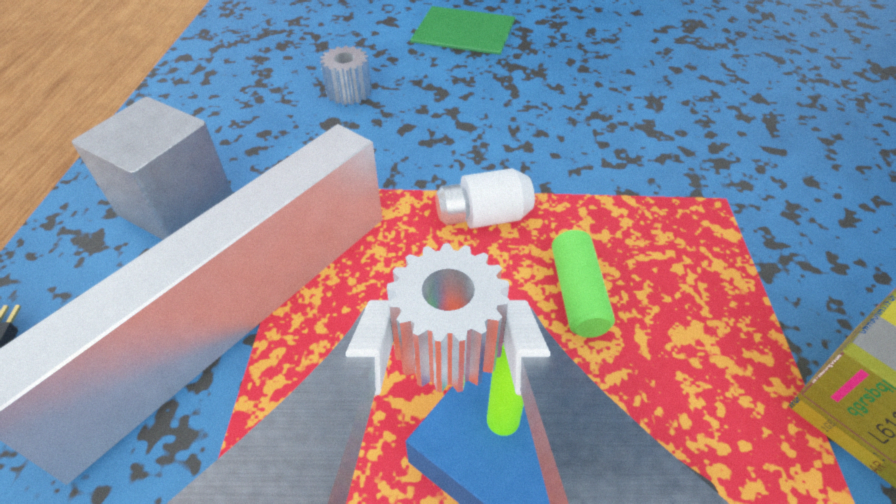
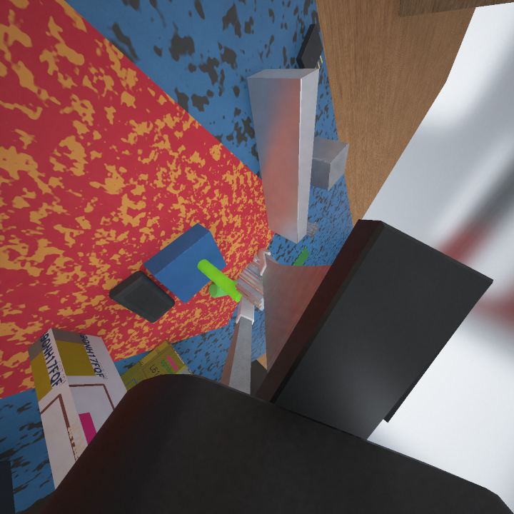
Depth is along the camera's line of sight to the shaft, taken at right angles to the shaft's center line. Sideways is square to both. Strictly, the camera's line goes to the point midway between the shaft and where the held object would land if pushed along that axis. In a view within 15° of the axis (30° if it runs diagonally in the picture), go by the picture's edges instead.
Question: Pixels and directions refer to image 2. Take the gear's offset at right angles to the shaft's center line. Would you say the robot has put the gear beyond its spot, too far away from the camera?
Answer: No
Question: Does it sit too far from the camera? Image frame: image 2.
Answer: No.
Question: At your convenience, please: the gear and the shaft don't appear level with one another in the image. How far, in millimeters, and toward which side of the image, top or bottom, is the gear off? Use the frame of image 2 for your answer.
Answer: Toward the top, 16.0 mm
